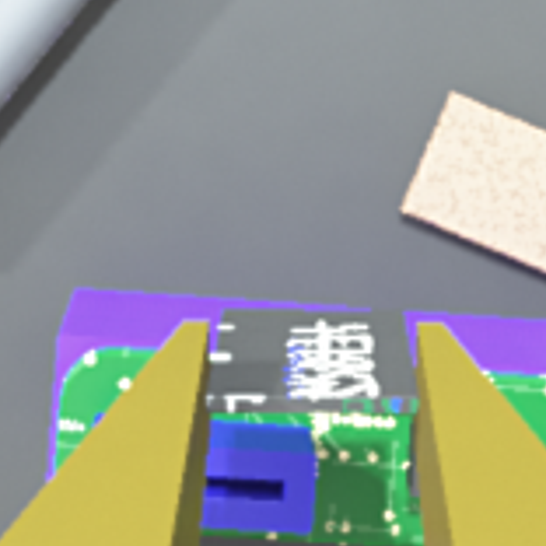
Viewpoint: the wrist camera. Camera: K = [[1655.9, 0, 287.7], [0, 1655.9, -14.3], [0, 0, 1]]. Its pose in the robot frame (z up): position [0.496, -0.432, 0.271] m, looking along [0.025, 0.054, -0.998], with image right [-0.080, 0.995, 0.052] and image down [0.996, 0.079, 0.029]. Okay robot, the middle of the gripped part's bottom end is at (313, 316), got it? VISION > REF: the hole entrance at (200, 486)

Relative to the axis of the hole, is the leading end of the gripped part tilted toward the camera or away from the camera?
Toward

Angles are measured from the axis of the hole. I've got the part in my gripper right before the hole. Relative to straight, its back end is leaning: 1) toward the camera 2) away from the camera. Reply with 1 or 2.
2
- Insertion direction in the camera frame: [-0.05, -0.03, 1.00]

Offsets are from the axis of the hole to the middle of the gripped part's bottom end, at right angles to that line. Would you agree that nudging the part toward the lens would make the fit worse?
Yes

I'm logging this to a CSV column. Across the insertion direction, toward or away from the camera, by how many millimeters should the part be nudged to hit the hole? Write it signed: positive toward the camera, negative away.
-29.4
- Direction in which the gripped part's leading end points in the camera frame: [0.02, -0.12, 0.99]
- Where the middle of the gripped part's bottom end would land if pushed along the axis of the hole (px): (301, 275)

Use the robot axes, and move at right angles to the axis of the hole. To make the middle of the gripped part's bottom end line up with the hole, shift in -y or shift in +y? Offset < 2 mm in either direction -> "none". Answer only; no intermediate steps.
-y
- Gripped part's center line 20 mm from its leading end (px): (312, 368)

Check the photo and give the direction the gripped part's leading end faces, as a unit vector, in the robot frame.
[-0.09, 0.06, -0.99]
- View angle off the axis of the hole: 18°
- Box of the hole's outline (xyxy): [115, 471, 285, 502]

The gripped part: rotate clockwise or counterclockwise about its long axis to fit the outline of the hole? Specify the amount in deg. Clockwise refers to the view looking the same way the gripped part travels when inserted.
5° clockwise

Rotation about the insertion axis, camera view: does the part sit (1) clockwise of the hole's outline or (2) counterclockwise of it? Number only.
2

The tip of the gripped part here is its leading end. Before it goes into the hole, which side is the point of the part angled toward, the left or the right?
It's angled toward the right.
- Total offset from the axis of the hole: 34.5 mm
